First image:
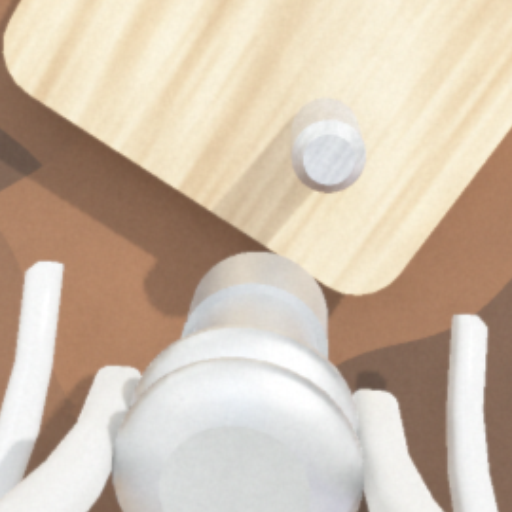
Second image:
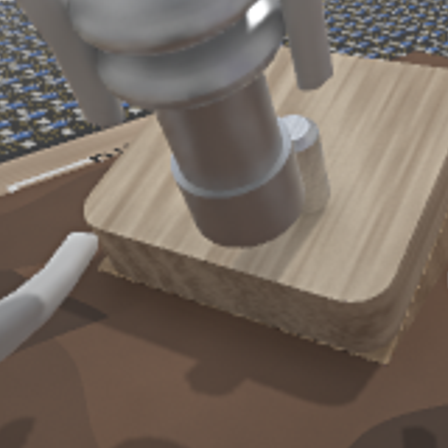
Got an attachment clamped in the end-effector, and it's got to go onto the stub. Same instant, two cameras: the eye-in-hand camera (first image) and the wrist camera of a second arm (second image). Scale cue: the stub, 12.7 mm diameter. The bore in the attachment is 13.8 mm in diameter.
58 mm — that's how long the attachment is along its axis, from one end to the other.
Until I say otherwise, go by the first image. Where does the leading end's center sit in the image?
(258, 315)

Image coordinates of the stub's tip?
(329, 159)

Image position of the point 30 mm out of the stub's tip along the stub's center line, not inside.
(336, 207)

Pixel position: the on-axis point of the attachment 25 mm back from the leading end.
(250, 378)

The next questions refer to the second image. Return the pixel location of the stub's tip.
(290, 127)

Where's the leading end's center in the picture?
(249, 202)

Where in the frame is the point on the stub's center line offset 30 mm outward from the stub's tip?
(266, 21)

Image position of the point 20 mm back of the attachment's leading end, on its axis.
(224, 133)

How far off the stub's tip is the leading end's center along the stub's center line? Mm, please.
6 mm

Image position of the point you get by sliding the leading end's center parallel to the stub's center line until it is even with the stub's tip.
(255, 221)

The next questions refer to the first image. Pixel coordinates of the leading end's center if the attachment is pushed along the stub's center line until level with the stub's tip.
(259, 303)

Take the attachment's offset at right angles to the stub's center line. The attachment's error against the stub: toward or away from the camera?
Away

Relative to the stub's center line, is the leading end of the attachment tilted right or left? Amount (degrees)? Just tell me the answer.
1.4 degrees right

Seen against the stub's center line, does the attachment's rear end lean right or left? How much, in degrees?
1.4 degrees left

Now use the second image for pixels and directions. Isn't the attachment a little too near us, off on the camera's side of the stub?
Yes
